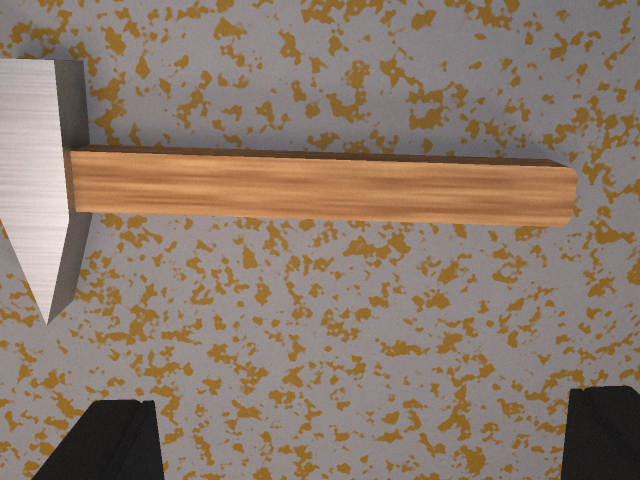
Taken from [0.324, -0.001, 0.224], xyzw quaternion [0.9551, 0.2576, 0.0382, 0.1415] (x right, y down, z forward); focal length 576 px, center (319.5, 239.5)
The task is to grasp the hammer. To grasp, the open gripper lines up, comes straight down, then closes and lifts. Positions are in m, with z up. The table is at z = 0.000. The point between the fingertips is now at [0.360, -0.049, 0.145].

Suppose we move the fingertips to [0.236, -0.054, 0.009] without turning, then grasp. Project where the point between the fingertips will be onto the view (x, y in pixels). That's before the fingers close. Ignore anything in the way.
[31, 69]

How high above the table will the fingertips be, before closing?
0.009 m

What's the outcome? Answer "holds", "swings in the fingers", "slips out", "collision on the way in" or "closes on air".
holds

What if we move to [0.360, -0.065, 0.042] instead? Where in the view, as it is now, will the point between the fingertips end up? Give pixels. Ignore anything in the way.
[316, 291]

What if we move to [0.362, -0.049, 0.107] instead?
[357, 347]

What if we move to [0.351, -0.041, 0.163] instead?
[340, 469]

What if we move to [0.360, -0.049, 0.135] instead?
[357, 416]
